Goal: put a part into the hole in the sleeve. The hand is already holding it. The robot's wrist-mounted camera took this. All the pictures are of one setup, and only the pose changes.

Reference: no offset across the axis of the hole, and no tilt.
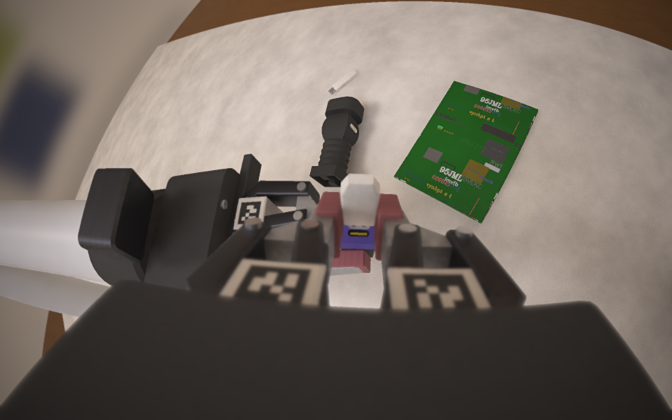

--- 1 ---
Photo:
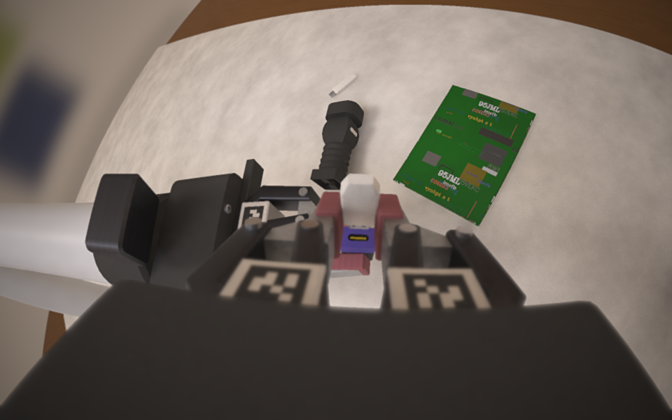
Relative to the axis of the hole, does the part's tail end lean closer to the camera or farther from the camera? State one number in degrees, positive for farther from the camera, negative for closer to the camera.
0

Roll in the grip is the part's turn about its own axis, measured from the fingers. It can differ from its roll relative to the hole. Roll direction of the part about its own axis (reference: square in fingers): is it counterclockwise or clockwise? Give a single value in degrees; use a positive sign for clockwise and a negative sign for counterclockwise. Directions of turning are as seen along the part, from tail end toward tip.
0

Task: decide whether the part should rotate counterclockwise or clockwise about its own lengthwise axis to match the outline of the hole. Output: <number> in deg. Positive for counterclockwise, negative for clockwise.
0
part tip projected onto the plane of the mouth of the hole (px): (358, 237)

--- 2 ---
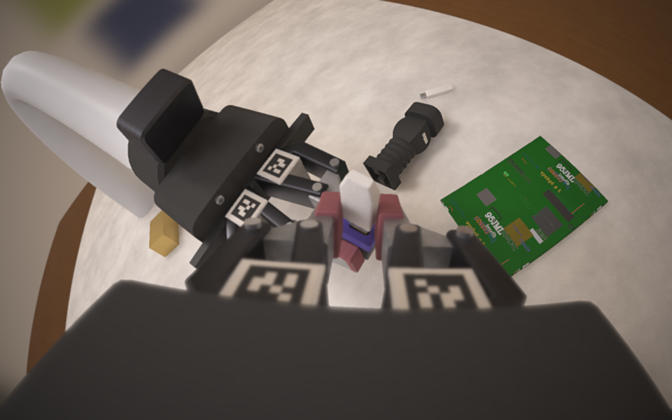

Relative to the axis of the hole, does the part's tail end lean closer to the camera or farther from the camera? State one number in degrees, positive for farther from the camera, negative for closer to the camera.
0

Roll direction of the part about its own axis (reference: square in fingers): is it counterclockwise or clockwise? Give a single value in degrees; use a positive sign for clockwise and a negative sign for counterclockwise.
28

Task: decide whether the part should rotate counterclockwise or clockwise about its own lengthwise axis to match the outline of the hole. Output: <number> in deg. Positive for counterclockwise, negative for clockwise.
0
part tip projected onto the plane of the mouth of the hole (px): (358, 228)
